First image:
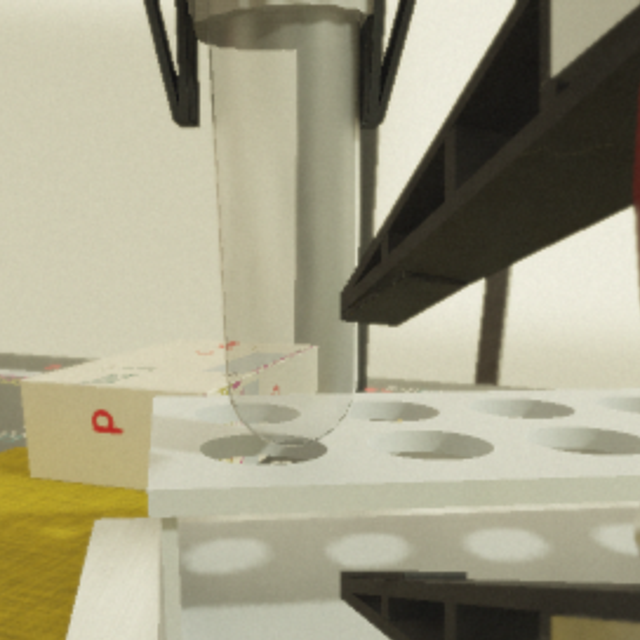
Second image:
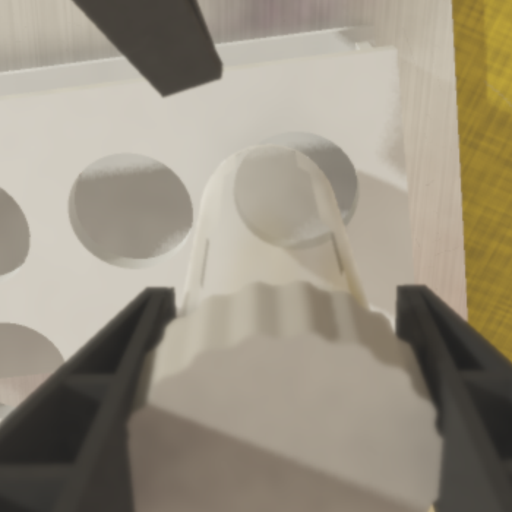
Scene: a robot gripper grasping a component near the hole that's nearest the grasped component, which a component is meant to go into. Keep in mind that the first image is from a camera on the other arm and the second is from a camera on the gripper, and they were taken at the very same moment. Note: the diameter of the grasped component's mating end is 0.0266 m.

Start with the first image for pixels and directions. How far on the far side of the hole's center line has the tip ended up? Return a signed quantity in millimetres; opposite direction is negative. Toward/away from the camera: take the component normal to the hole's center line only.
-1.2
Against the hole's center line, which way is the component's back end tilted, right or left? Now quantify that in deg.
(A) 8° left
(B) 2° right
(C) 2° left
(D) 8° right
C
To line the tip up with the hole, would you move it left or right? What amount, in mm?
6.2 mm left
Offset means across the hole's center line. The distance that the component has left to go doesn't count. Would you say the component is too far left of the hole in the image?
No
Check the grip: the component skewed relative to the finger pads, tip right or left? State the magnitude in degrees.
2° right
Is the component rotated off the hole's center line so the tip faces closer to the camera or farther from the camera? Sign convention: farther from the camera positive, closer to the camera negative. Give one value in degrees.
0
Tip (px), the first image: (293, 443)
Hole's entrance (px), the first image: (263, 448)
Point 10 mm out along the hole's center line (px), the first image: (263, 400)
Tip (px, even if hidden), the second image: (267, 189)
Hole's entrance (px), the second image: (296, 192)
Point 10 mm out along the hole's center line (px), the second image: (297, 209)
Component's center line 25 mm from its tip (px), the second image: (270, 237)
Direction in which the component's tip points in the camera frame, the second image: [-0.05, -0.33, 0.94]
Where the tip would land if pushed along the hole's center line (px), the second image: (267, 187)
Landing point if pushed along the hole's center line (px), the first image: (293, 449)
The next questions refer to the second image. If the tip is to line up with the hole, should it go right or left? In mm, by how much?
6.2 mm right
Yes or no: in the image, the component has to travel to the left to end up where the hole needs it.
No
